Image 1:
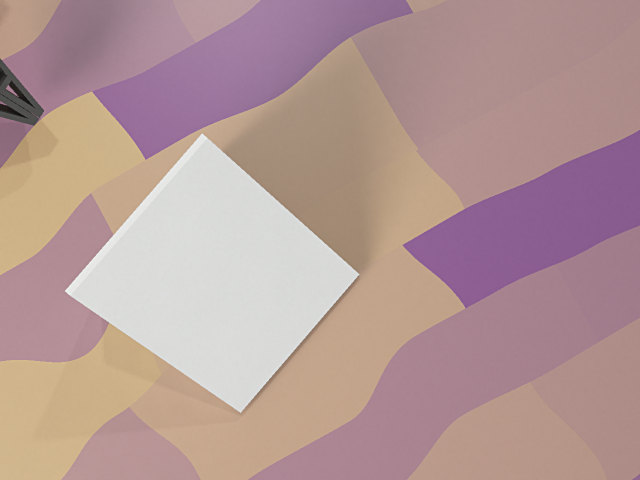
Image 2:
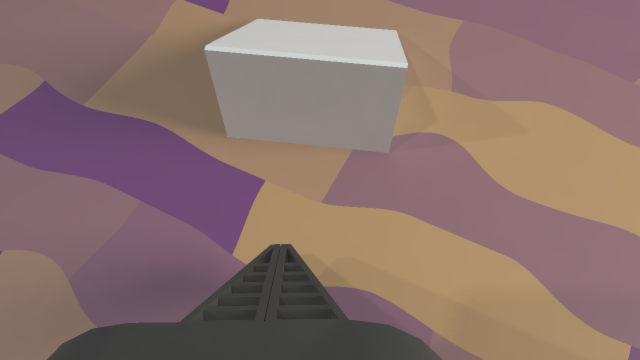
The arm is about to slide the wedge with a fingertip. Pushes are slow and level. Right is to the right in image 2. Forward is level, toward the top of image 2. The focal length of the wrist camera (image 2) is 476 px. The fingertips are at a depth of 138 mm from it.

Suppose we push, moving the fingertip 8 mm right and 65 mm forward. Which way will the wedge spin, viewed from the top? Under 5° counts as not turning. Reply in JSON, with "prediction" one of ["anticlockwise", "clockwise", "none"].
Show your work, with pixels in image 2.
The push goes from (281, 268) to (310, 99).
In image 2, it goes mostly up.
The center of mass is at (314, 72). Projected to the push's height, it's at (314, 79).
The push's line passes through the center of mass.
Pushing up, through the center of mass, slides it with almost no turn.
Answer: {"prediction": "none"}

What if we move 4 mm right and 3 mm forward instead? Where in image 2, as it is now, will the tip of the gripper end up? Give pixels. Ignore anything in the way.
(297, 257)

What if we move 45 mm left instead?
(126, 268)

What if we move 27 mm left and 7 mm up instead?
(183, 259)
